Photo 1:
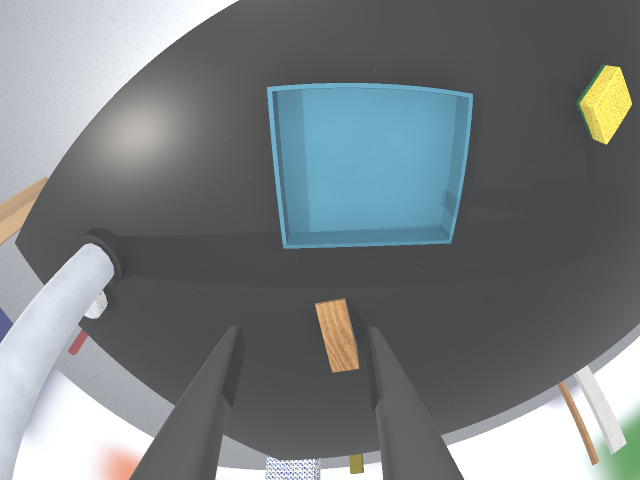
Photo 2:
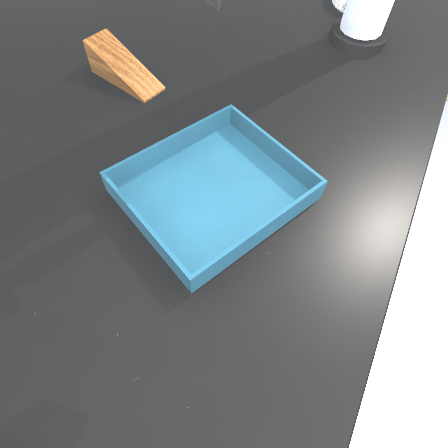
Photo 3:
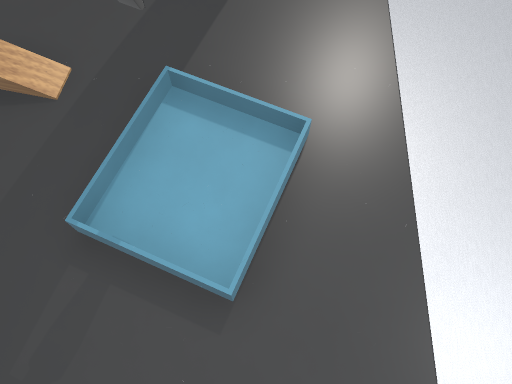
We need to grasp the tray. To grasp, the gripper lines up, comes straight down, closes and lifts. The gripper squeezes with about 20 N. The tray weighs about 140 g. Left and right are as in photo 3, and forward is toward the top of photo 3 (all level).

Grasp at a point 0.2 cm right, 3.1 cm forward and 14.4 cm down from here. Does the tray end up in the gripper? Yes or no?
No
